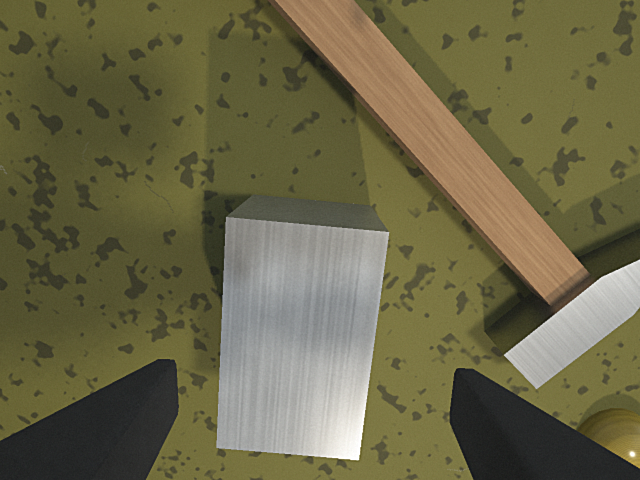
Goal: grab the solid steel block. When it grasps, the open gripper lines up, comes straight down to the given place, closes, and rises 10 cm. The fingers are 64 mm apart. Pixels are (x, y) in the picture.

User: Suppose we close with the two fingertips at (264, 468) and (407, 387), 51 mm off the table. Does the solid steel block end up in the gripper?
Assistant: No.
